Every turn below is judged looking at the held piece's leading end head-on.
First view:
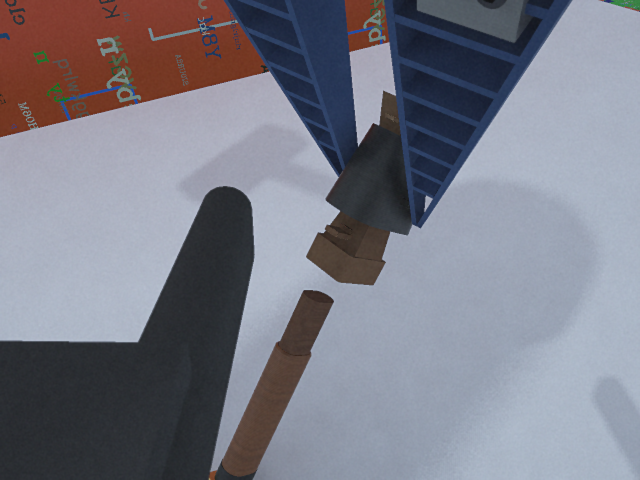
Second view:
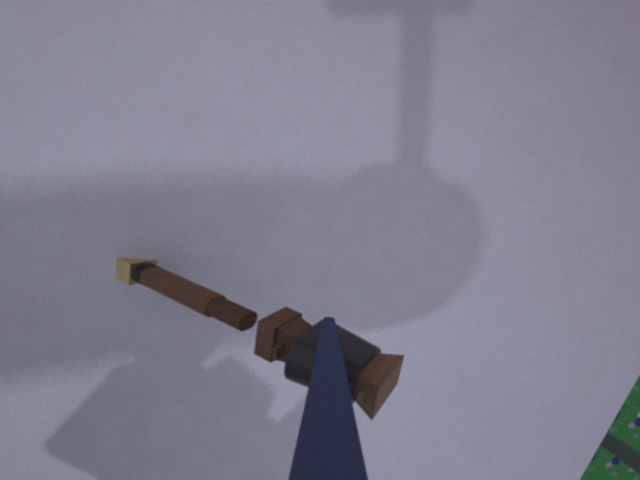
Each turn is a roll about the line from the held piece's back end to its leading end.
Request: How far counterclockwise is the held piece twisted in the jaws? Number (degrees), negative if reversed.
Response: +14.6
